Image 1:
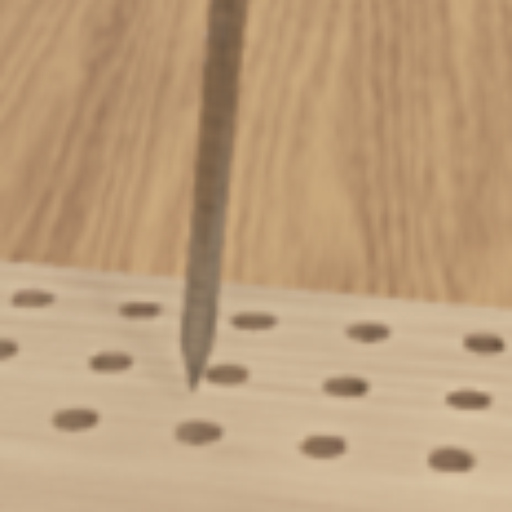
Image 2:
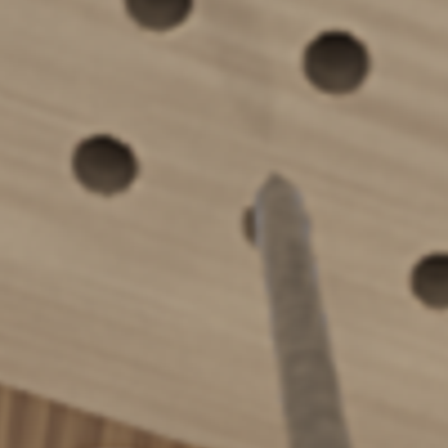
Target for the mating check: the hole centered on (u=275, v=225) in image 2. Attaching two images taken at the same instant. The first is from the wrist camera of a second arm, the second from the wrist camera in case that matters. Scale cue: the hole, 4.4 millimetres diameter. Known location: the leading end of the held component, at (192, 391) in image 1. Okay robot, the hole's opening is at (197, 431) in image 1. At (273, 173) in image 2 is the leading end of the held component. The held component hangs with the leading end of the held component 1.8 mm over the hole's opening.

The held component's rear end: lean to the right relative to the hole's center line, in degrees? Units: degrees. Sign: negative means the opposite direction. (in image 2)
+7

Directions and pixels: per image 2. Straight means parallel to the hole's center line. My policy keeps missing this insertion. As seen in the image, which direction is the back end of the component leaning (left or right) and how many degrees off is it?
Right, 7 degrees

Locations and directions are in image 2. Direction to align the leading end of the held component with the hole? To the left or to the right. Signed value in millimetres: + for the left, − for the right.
-0.5

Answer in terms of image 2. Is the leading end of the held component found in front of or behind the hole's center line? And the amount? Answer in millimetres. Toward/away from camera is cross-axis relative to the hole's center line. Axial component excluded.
4.5 mm in front

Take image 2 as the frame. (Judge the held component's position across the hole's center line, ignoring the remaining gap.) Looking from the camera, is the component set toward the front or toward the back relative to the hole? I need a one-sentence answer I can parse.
It is set toward the front.
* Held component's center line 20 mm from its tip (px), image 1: (211, 182)
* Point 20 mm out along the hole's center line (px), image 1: (191, 223)
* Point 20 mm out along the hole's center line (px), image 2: (258, 364)
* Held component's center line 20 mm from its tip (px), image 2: (296, 308)
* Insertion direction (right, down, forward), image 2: [0.02, -0.55, 0.83]
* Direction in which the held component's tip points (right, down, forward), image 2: [-0.10, -0.55, 0.83]
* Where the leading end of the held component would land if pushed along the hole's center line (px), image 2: (274, 163)
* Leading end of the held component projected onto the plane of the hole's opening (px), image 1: (193, 408)
